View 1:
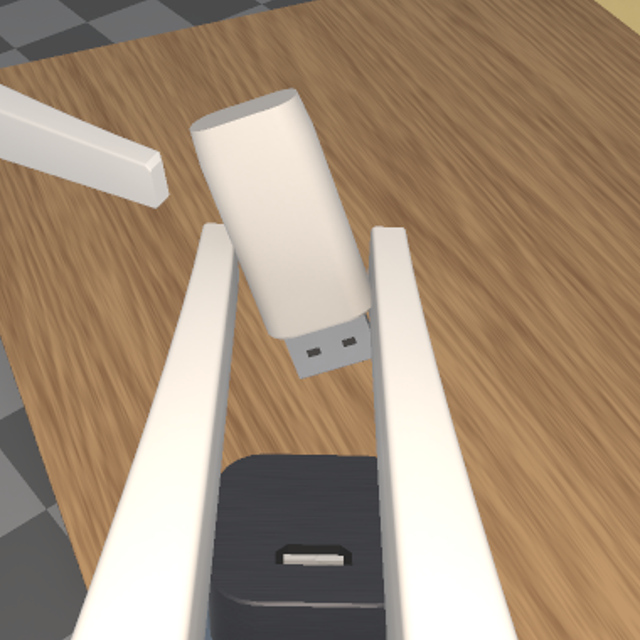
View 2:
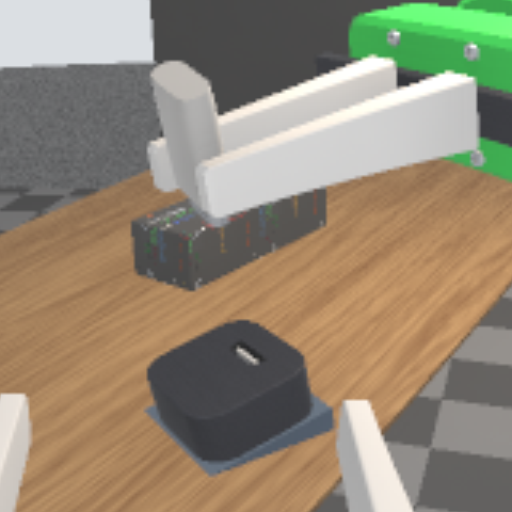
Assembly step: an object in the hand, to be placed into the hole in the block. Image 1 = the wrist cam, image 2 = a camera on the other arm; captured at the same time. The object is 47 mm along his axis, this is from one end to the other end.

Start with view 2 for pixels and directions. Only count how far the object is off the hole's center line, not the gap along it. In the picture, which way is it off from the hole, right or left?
left

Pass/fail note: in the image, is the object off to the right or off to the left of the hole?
Off to the left

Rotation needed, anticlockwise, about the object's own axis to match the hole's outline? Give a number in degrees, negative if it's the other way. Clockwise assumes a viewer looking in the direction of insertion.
0

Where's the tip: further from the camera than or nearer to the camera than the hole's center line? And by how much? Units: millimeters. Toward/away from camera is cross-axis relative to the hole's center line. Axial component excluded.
3.2 mm further

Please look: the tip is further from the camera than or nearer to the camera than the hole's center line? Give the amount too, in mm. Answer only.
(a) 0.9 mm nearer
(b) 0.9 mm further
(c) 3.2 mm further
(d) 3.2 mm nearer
c

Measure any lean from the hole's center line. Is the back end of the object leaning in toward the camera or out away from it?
toward

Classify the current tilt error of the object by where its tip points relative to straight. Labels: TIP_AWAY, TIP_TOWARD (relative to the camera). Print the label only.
TIP_AWAY

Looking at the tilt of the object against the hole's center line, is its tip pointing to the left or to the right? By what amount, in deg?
1° left
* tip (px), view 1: [339, 361]
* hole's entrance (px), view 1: [313, 554]
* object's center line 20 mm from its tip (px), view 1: [300, 259]
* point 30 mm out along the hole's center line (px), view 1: [317, 431]
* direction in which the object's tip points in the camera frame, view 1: [0.33, 0.88, 0.34]
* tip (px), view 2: [208, 213]
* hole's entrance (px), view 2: [246, 353]
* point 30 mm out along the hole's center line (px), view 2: [226, 265]
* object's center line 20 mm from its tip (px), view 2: [197, 160]
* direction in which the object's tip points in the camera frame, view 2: [0.16, 0.53, 0.83]
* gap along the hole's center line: 45.5 mm
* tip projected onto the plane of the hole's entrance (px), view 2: [241, 348]
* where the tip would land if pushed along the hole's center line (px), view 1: [331, 555]

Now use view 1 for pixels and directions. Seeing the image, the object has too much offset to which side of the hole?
The right

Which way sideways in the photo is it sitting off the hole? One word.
right
